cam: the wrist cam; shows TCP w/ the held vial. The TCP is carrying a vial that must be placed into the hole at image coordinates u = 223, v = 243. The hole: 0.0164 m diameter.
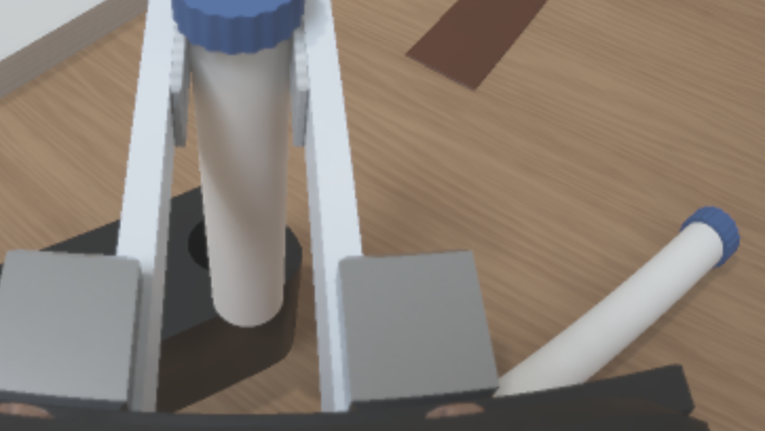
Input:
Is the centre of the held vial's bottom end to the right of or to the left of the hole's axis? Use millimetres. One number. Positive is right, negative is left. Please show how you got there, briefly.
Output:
Lower end at (248, 298), hole at (223, 243)
Gap along the axis ≈ 0.3 mm
Pushed straight in, it lands at (248, 299)
Its miss has a component of 23.9 px right
Scale that way ≈ 4.46 px/mm
Offset = 23.9 / 4.46 = 5.4 mm
=> +5.4

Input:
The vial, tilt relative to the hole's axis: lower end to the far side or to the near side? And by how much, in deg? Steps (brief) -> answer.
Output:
Lower end at (248, 298)
50 mm back along its center line: (243, 165)
If it were straight, that would be at (248, 165)
The difference has a component of 0.2 px to the near side
At about 4.45 px/mm, that's 0.2 / 4.45 = 0.0 mm
Its upper end leans asin(0.0 / 50) = 0° that way
=> 0°

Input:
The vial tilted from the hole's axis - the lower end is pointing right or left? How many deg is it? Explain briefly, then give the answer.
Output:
Lower end at (248, 298)
50 mm back along its center line: (243, 165)
If it were straight, that would be at (248, 165)
The difference has a component of 4.5 px left
At about 5.77 px/mm, that's 4.5 / 5.77 = 0.8 mm
Its upper end leans asin(0.8 / 50) = 1° that way, so its lower end points right
=> 1° right

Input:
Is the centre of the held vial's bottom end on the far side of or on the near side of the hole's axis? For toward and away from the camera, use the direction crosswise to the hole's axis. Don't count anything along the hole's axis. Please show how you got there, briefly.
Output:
Lower end at (248, 298), hole at (223, 243)
Gap along the axis ≈ 0.3 mm
Pushed straight in, it lands at (248, 299)
Its miss has a component of 56.6 px to the near side
Scale that way ≈ 3.68 px/mm
Offset = 56.6 / 3.68 = 15.4 mm
=> Near side

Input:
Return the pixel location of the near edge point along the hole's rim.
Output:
(223, 272)

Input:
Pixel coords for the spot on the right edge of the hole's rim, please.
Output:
(258, 242)

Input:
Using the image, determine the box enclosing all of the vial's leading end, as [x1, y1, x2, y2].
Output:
[216, 273, 279, 325]

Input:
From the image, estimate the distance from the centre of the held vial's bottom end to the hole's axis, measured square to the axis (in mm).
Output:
16.3
